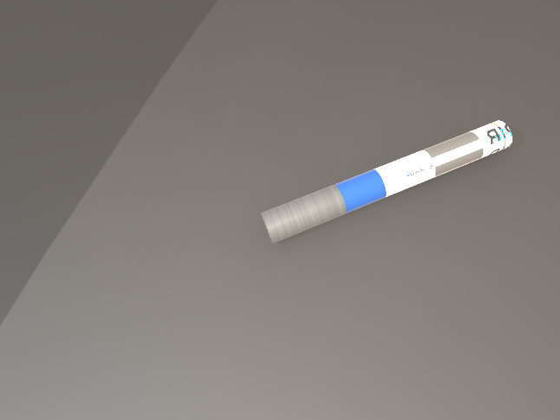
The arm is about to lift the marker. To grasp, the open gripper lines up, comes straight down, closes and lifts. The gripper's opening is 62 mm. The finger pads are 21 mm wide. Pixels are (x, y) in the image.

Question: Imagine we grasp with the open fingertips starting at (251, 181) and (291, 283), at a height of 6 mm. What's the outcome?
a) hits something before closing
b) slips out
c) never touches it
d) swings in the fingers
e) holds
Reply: e
